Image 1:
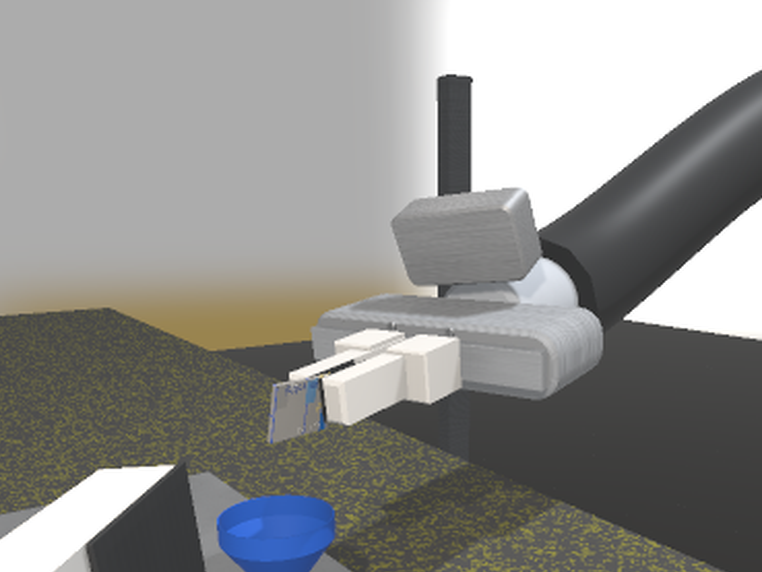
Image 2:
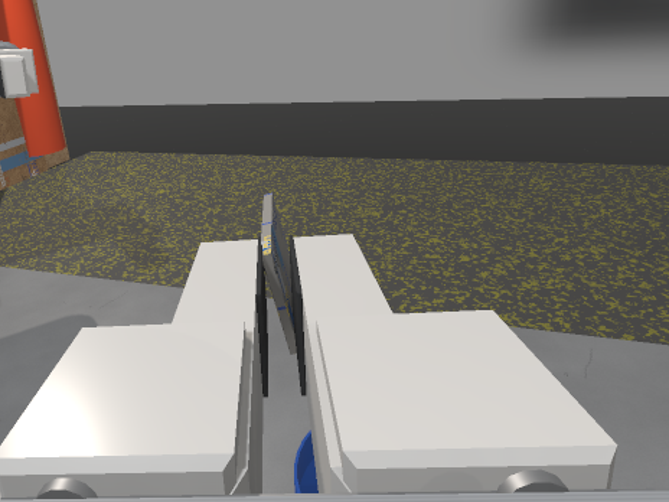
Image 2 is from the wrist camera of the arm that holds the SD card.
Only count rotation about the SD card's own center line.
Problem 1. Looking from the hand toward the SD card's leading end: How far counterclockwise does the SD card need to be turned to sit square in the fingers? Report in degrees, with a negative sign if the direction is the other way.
-12

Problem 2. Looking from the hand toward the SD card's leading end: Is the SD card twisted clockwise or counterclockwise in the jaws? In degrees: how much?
12° counterclockwise

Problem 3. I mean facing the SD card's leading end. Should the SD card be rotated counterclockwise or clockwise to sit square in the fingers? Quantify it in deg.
12° counterclockwise
